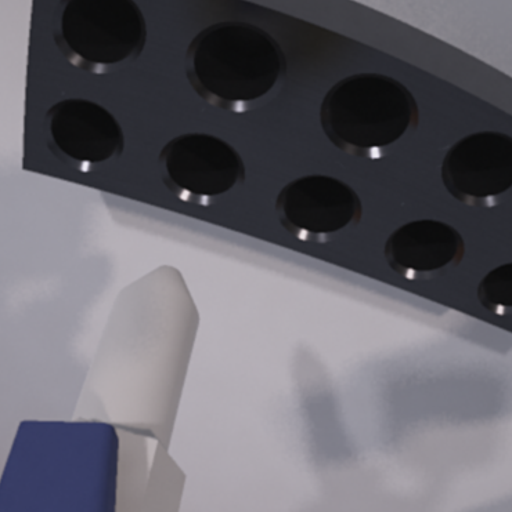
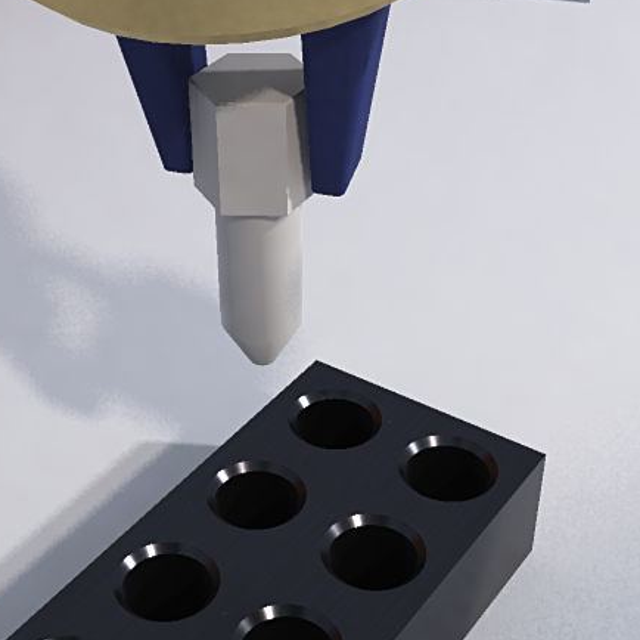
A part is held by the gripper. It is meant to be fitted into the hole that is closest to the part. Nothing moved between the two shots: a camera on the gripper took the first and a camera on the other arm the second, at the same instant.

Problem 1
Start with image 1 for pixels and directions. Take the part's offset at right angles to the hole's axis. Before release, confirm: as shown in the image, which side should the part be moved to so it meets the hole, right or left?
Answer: Left
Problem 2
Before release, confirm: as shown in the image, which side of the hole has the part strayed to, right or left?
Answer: Right
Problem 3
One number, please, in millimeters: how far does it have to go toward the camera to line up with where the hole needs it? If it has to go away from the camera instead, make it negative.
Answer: -3.5 mm
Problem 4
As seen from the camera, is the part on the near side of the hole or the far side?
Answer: near
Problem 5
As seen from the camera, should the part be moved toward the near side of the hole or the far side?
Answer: far
